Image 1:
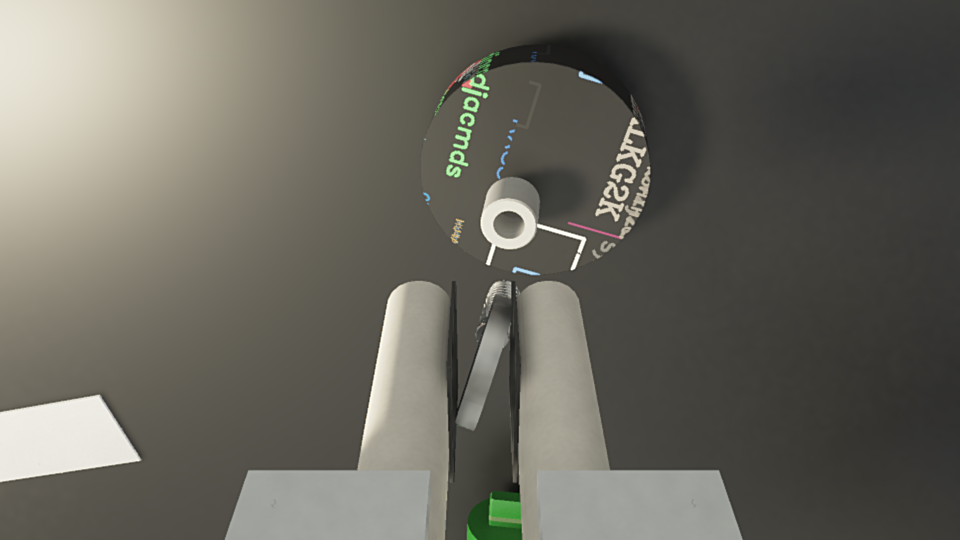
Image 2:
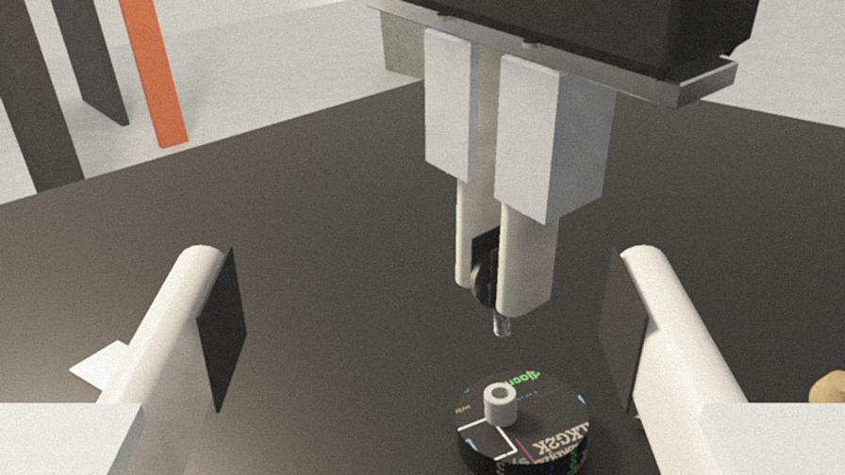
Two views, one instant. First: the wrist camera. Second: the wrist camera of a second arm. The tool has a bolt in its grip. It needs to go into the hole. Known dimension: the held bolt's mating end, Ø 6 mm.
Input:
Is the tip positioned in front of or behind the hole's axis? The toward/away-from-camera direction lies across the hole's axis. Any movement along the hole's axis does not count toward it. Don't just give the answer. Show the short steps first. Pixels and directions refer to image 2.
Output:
Image 2: tip at (502, 332), hole at (500, 392)
Image 1: tip at (505, 293), hole at (508, 225)
Let g be the gap along the axis, d the offset away from image 2's camera, and s the offset to the right in image 2
s ≈ 1.6 mm
In image 2 it looks 21.3 mm out along the axis: 0.75 g + 0.66 d = 21.3
In image 1 it looks 12.7 mm out along the axis: 0.47 g - 0.52 d - 0.72 s = 12.7
Solving: g = 28.9 mm, d = -0.5 mm
=> in front
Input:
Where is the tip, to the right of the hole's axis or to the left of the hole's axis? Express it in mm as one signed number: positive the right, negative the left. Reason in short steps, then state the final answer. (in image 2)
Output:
Tip at (502, 332), hole at (500, 392)
Gap along the axis ≈ 28.9 mm
Pushed straight in, it lands at (504, 394)
Its miss has a component of 4.2 px to the right
Scale that way ≈ 2.62 px/mm
Offset = 4.2 / 2.62 = 1.6 mm
=> +1.6
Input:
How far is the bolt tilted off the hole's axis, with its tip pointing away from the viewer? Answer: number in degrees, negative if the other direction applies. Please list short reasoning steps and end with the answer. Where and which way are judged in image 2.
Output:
Tip at (502, 332)
10 mm back along its center line: (501, 308)
If it were straight, that would be at (502, 309)
The difference has a component of 1.2 px away from the viewer
At about 1.6 px/mm, that's 1.2 / 1.6 = 0.7 mm
Its back end leans asin(0.7 / 10) = 4° that way, so its tip points toward the viewer
=> -4
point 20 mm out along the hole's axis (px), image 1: (500, 271)
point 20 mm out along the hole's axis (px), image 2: (498, 351)
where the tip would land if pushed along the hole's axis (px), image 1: (516, 222)
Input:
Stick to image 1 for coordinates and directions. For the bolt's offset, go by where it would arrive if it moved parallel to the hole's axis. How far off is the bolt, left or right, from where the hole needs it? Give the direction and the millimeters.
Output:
1.5 mm right
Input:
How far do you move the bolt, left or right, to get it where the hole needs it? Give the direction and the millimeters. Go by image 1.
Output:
1.5 mm left
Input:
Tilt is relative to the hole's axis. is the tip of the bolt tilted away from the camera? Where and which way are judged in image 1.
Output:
yes
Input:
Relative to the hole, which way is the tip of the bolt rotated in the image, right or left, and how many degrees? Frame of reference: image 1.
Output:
Right, 4 degrees
